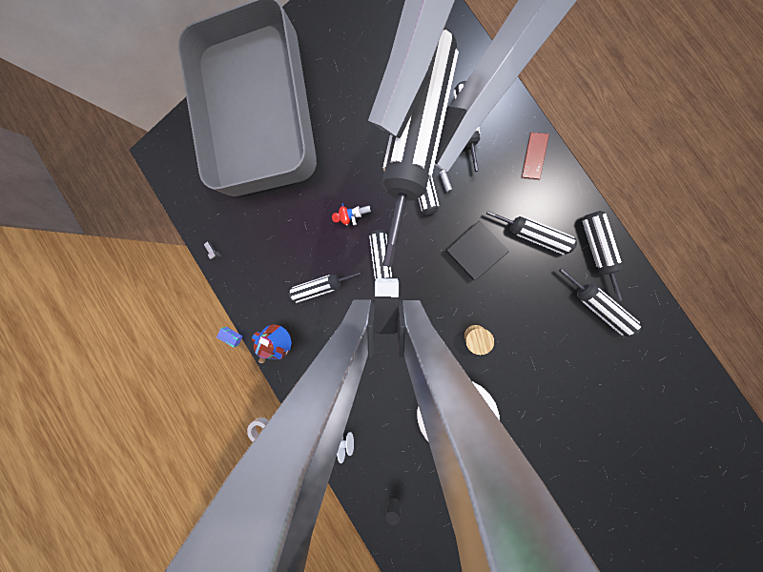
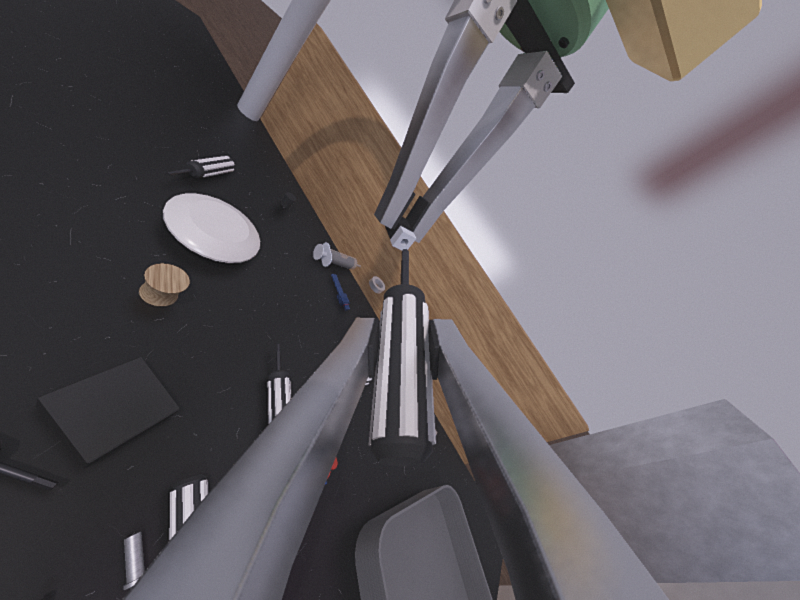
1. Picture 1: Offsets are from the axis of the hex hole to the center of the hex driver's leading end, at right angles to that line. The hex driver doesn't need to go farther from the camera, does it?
No, it doesn't.

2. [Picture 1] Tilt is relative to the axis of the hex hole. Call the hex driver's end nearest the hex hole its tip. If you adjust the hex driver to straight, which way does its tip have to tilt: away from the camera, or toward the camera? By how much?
Away from the camera, 11 degrees

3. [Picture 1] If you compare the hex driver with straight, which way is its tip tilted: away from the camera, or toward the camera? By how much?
Toward the camera, 11 degrees

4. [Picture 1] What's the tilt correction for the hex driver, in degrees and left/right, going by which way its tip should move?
12° right
